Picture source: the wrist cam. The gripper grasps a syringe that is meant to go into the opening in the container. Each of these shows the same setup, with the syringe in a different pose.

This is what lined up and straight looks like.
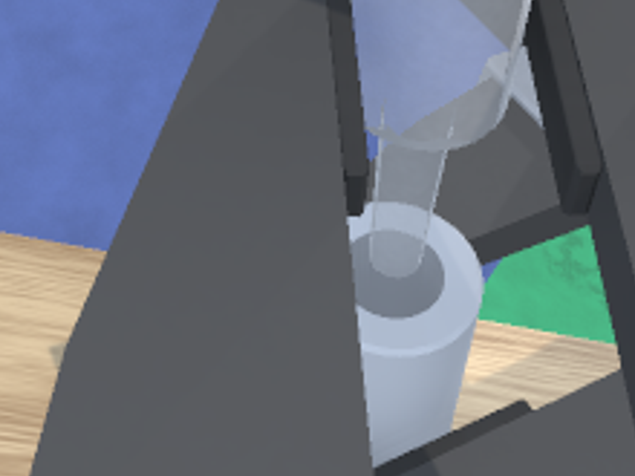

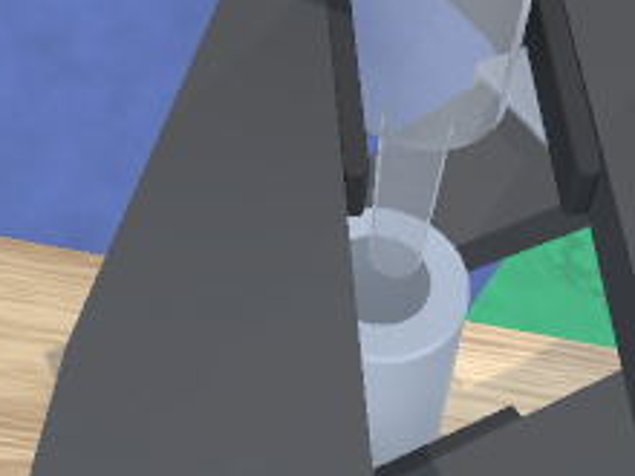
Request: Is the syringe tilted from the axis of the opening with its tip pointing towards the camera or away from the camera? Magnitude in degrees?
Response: 0°

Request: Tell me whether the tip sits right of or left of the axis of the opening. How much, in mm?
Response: Right, 1.0 mm
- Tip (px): (394, 255)

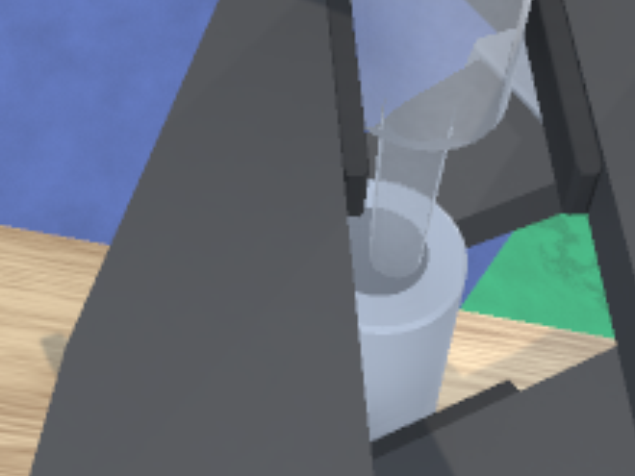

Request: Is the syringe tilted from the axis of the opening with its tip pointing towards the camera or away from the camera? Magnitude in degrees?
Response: 0°

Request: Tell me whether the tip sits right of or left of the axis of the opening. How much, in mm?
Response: Right, 1.5 mm
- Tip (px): (394, 255)

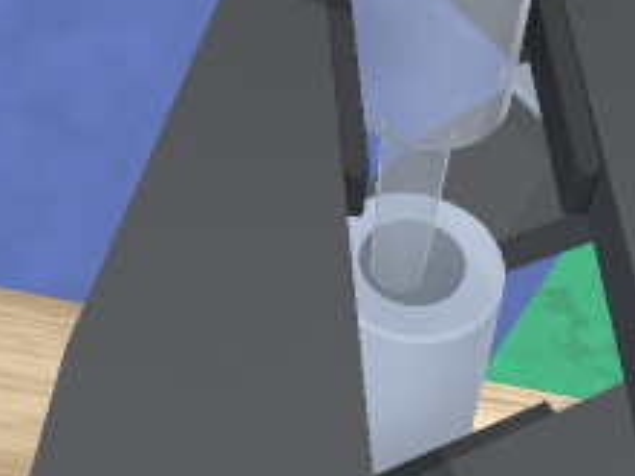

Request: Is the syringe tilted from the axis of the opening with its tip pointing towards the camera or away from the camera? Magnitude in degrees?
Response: 0°

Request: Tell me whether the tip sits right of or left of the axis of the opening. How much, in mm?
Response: Left, 1.0 mm
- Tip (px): (397, 270)

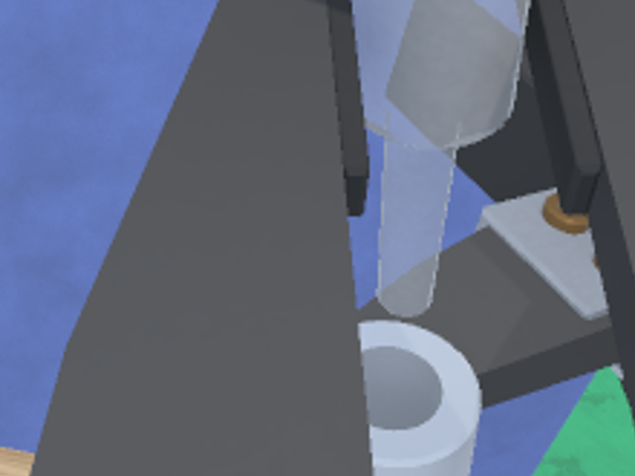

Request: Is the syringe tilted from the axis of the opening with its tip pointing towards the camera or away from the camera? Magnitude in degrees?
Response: Away, 1°

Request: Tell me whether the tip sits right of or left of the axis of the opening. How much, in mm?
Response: Right, 0.3 mm
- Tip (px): (404, 296)

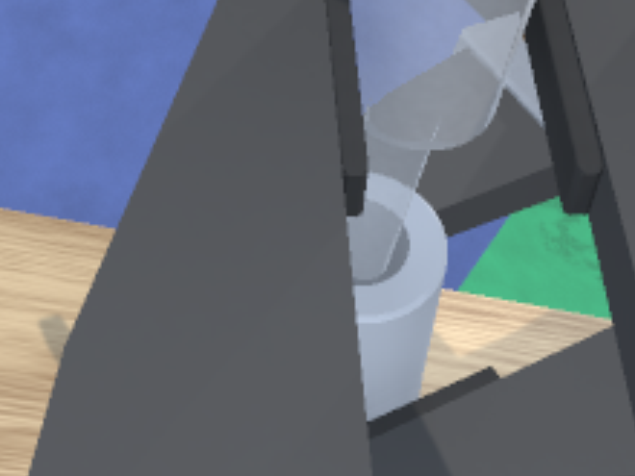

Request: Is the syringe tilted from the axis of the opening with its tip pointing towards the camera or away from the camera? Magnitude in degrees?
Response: Towards, 2°

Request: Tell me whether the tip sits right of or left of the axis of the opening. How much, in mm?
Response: Right, 0.5 mm
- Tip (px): (362, 257)
